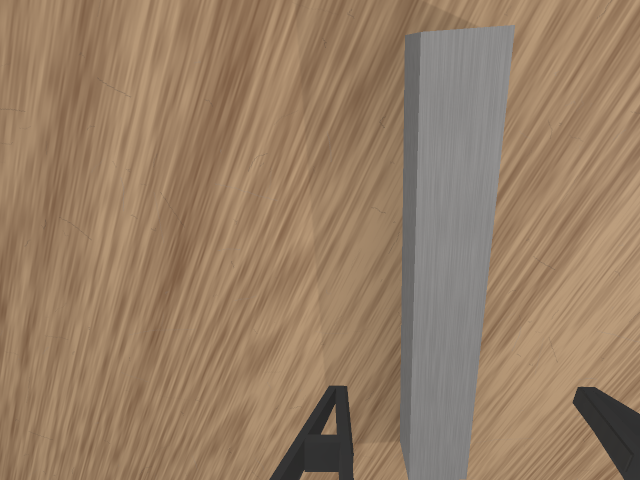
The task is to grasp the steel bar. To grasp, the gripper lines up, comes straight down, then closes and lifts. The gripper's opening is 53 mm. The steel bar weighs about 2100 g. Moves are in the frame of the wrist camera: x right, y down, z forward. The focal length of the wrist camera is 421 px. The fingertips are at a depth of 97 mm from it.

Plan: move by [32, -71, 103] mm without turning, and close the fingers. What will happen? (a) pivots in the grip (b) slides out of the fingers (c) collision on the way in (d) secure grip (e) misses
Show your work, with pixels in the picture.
Open fingertips: [401, 165] and [511, 167]
Their height above the table: 8 mm
Way in: clear.
The fingers overlap it by 22 mm from their tips.
Width at the pads: 35 mm
Once gripped, the pads press on it head-on.
Weight: about 2100 g
Center of mass: [440, 293], 66 mm horizontally from the middle of where it's gripped
That's more twist than the pads can resist.
Answer: a

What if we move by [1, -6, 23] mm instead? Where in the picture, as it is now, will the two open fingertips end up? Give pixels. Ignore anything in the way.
[346, 343] and [530, 344]
